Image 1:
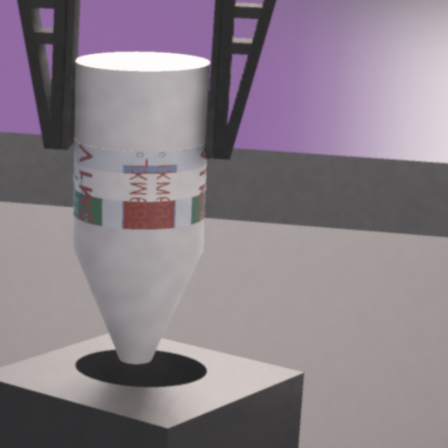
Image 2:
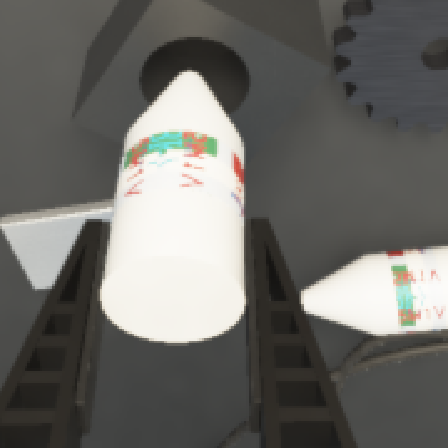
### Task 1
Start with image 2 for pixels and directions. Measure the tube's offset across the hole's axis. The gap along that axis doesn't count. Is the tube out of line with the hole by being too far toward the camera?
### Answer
Yes
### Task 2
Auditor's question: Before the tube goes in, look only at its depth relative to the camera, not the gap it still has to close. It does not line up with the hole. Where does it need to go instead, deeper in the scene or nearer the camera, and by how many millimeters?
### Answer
Deeper in the scene, 1.1 mm
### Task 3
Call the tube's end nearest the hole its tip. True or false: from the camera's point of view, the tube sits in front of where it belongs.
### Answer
True
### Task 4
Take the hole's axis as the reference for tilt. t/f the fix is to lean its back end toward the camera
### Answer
true
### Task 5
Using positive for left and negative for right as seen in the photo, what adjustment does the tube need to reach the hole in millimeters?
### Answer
-1.3 mm
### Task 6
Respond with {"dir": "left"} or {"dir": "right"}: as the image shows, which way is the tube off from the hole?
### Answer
{"dir": "left"}
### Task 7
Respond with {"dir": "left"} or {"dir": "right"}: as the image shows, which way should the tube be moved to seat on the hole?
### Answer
{"dir": "right"}
